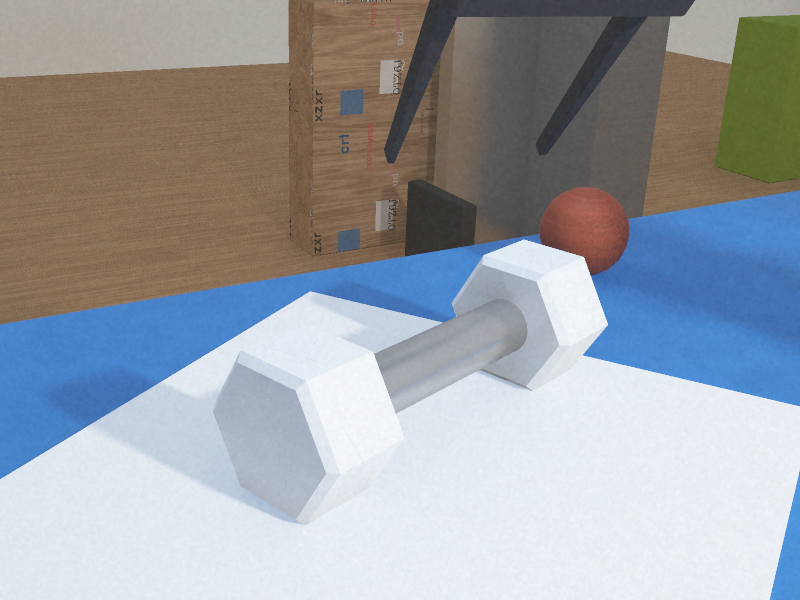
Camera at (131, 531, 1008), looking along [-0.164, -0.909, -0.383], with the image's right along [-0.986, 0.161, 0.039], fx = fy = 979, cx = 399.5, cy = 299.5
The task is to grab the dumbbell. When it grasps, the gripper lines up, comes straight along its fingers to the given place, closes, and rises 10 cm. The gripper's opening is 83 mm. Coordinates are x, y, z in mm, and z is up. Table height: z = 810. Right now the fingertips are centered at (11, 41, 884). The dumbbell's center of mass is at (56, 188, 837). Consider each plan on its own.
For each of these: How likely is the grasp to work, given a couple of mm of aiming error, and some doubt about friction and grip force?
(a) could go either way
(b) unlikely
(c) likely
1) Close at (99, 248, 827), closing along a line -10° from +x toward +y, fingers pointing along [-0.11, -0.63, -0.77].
b
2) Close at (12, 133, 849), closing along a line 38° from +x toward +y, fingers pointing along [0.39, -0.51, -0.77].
a
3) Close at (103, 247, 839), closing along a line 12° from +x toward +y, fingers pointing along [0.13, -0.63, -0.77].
b
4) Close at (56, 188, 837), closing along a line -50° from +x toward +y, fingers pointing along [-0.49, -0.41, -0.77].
c
